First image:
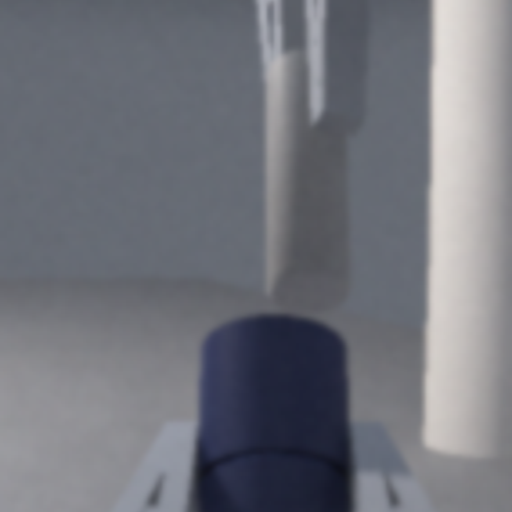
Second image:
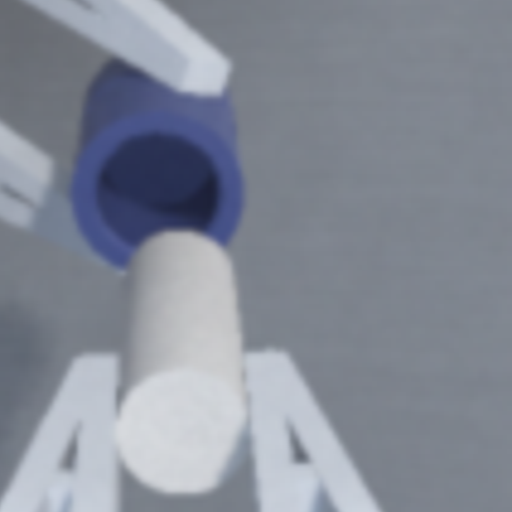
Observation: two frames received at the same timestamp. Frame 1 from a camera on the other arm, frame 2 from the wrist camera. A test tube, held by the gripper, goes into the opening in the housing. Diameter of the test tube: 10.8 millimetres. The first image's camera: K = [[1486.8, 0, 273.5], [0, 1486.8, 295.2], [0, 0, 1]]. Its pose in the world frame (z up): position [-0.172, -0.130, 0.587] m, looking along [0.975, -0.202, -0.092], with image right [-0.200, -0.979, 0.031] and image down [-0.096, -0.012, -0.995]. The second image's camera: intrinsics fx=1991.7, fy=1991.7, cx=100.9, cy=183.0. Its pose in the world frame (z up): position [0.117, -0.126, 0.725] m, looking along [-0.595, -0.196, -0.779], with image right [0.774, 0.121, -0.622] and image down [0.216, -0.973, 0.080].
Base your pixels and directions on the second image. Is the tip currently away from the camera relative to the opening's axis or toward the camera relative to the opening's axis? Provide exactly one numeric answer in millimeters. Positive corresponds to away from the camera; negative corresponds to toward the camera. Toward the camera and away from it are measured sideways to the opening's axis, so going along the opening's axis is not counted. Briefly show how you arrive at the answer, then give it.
The second image: tip at (178, 280), opening at (157, 195)
The first image: tip at (309, 293), opening at (274, 353)
Let g be the gap along the axis, d the offset away from the second image's camera, and s the offset to the right in the second image
s ≈ 2.0 mm
In the second image it looks 8.3 mm out along the axis: 0.3 g + 0.95 d - 0.02 s = 8.3
In the first image it looks 7.4 mm out along the axis: 0.86 g - 0.16 d - 0.48 s = 7.4
Solving: g = 10.7 mm, d = 5.4 mm
Answer: 5.4
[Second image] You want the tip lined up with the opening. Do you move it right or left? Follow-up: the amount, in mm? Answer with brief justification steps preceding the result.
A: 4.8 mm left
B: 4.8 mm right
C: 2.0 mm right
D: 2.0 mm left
Tip at (178, 280), opening at (157, 195)
Gap along the axis ≈ 10.8 mm
Pushed straight in, it lands at (177, 245)
Its miss has a component of 19.8 px right
Scale that way ≈ 9.78 px/mm
Offset = 19.8 / 9.78 = 2.0 mm
Answer: D
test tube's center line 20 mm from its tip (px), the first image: (307, 167)
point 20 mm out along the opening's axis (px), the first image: (274, 217)
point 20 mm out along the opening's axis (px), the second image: (157, 260)
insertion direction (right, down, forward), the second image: [0.03, -0.29, 0.96]
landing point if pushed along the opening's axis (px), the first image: (310, 368)
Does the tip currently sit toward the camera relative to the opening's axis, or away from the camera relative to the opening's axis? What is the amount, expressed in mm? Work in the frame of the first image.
away, 3.7 mm
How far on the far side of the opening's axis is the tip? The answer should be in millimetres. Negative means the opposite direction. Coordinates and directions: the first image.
3.7
